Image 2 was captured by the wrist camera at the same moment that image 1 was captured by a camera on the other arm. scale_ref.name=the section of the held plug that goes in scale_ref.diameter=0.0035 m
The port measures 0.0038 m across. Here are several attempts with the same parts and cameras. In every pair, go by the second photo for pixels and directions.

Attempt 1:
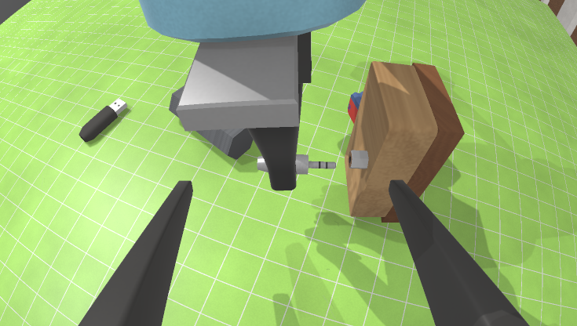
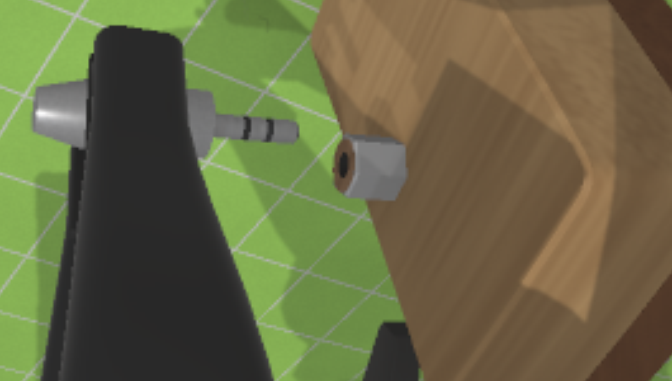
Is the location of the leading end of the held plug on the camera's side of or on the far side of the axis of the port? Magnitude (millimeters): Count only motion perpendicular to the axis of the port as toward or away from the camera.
4.3 mm to the far side
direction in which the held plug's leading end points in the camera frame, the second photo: [0.98, 0.09, 0.19]
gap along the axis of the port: 6.1 mm

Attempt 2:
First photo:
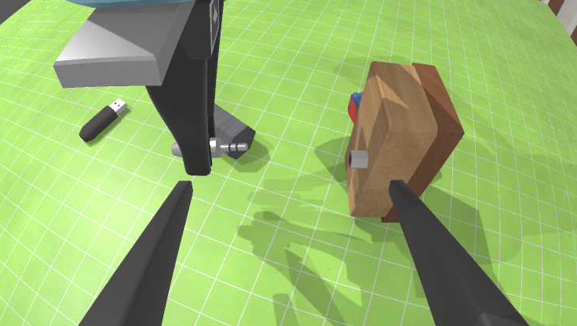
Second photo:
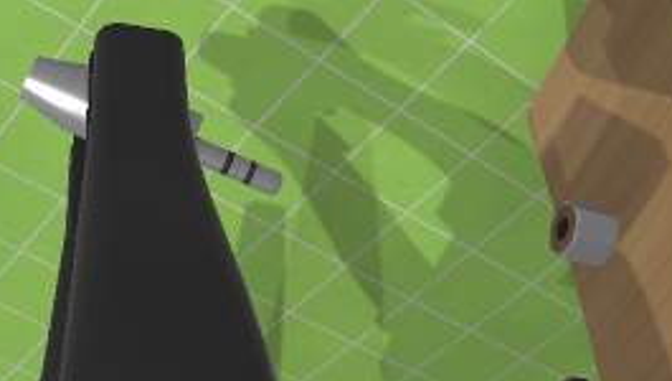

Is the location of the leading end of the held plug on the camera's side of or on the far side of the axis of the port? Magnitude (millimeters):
5.2 mm to the camera's side
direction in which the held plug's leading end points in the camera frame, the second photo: [0.92, 0.40, -0.03]
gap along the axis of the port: 49.1 mm

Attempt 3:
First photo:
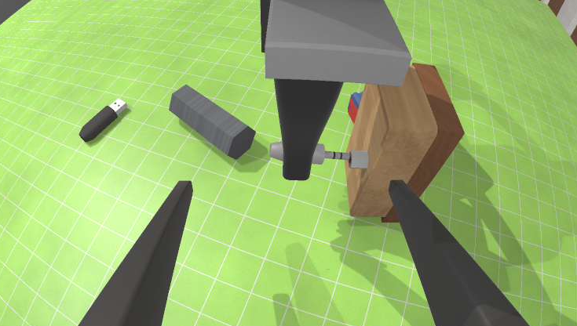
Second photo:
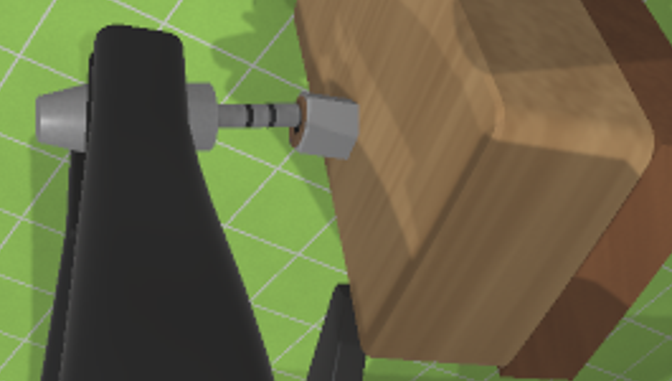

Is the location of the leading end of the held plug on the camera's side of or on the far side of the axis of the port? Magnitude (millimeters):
1.0 mm to the camera's side
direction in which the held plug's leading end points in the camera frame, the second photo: [0.98, -0.01, 0.21]
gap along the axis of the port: 0.4 mm

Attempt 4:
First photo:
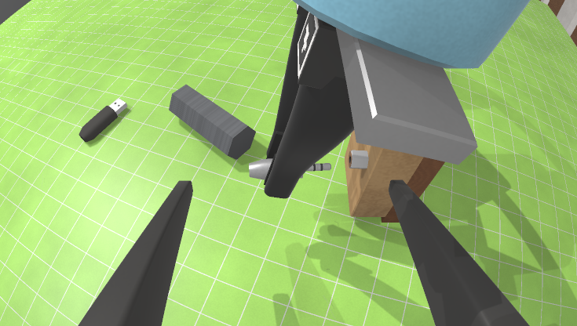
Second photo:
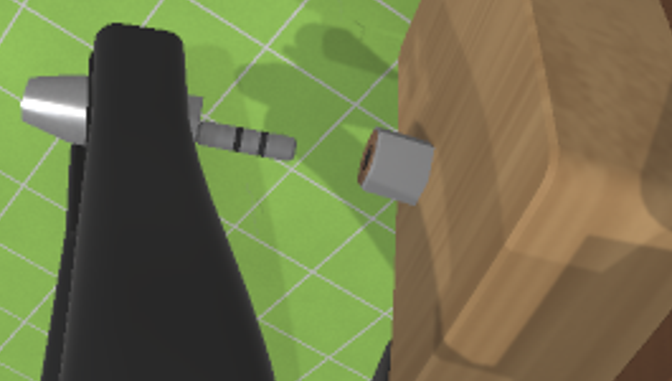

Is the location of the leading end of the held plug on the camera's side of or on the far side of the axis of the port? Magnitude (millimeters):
3.4 mm to the far side
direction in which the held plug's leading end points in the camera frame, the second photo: [0.98, 0.18, -0.10]
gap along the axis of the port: 9.6 mm
